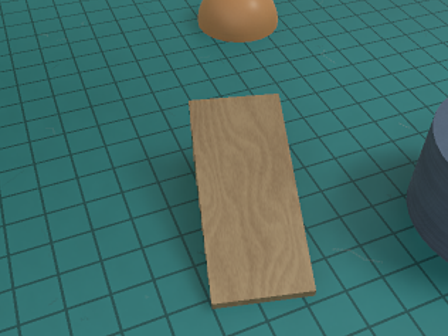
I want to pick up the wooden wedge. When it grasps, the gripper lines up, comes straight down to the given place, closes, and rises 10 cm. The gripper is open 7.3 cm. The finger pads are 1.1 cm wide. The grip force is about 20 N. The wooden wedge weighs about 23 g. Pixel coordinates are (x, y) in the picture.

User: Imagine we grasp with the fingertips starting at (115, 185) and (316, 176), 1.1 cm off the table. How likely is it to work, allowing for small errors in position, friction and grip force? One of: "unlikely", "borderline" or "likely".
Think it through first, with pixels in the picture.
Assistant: Way in: clear.
The fingers overlap it by 1.1 cm from their tips.
Width at the pads: 3.3 cm
Once gripped, the pads press on it head-on.
Weight: about 23 g
Center of mass: (243, 181), 0.0 cm horizontally from the middle of where it's gripped
The pads can hold that.
Answer: likely
